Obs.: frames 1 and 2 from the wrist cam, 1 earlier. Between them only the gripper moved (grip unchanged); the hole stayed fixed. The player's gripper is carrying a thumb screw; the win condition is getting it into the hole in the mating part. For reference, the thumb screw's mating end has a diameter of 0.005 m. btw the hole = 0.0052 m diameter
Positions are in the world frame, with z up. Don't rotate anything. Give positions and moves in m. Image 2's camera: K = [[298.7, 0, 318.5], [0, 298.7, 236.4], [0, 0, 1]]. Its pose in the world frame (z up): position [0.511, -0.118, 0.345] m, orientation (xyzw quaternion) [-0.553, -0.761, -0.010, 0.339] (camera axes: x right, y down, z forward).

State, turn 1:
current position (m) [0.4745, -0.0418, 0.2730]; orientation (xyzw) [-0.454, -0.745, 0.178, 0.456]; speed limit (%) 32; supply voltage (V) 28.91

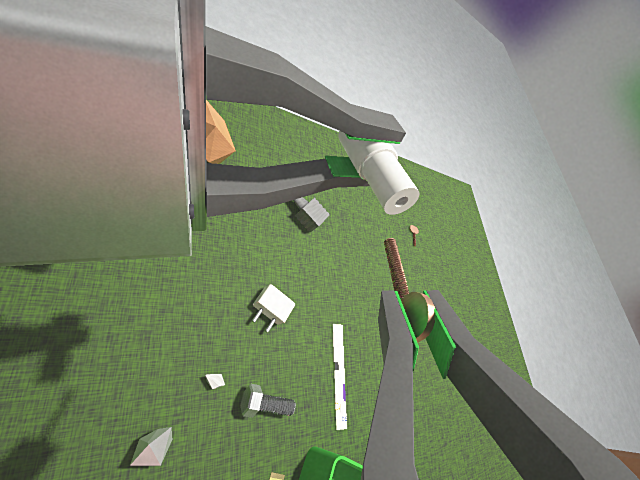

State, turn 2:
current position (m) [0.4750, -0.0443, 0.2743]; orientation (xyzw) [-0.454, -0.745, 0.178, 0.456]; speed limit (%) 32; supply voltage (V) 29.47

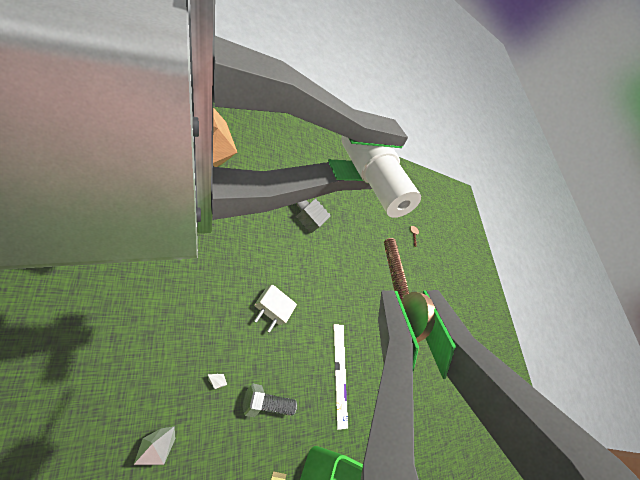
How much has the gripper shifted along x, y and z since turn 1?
[0.0005, -0.0025, 0.0013]
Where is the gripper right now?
[0.4750, -0.0443, 0.2743]
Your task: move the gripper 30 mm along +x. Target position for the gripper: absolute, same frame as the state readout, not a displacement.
[0.5050, -0.0443, 0.2743]
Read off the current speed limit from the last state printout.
32%
